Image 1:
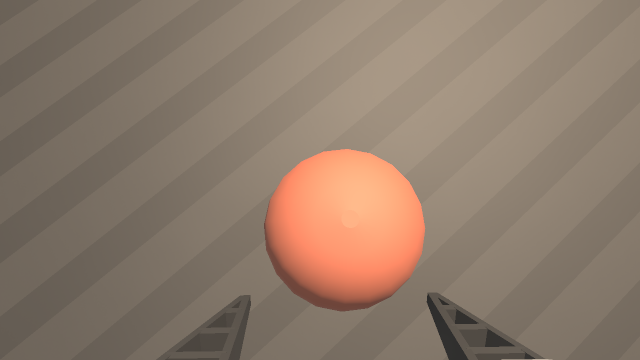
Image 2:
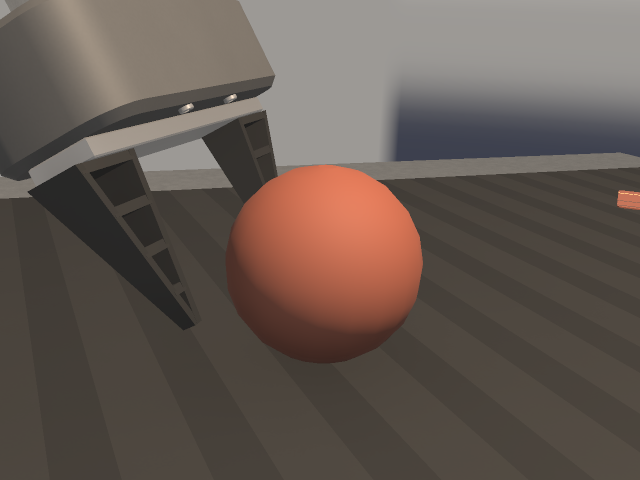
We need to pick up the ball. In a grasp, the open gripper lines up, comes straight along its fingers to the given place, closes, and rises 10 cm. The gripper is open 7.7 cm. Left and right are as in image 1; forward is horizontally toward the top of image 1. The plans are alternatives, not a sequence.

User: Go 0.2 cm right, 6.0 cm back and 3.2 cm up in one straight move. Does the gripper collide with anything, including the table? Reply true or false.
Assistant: false

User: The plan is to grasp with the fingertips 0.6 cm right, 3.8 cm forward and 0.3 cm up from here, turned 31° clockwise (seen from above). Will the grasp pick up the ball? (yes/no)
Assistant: yes

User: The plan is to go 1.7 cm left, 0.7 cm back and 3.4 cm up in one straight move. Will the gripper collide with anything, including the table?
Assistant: No

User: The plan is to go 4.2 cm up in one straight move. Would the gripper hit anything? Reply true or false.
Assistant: false
